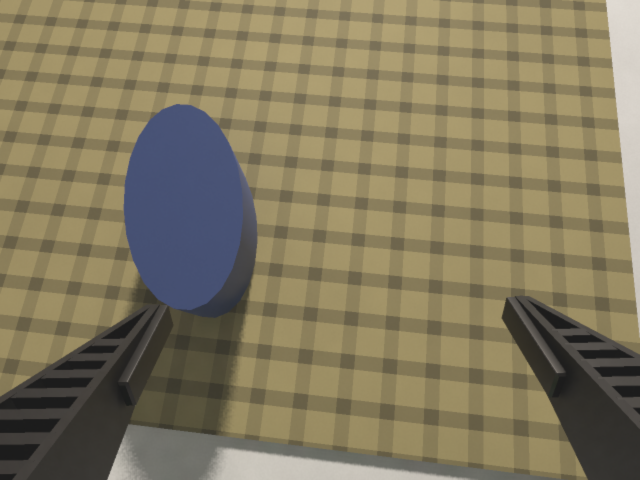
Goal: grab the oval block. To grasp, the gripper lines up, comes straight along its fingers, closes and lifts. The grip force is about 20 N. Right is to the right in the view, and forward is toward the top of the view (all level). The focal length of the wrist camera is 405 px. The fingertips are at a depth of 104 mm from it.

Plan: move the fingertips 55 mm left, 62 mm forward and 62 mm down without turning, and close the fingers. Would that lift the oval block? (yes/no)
yes

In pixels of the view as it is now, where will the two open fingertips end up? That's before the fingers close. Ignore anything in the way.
(115, 188) and (303, 182)

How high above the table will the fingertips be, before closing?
14 mm

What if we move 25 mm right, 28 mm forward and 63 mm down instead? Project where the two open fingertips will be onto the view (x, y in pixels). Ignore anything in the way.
(291, 262) and (493, 257)

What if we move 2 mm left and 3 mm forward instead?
(164, 304) and (493, 297)

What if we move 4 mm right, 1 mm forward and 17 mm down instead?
(207, 315) and (494, 309)

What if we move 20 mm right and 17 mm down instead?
(259, 319) and (548, 313)

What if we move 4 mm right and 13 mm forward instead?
(190, 266) and (511, 258)
